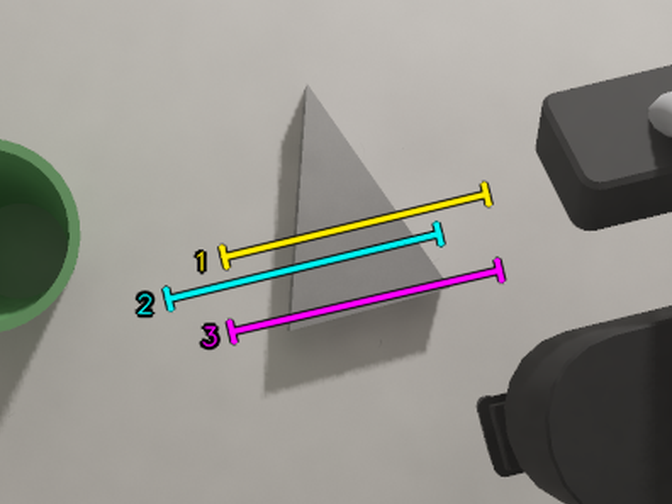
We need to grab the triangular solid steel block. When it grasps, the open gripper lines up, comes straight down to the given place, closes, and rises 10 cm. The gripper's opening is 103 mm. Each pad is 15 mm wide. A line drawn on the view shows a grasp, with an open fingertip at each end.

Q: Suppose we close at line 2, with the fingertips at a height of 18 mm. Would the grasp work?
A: No
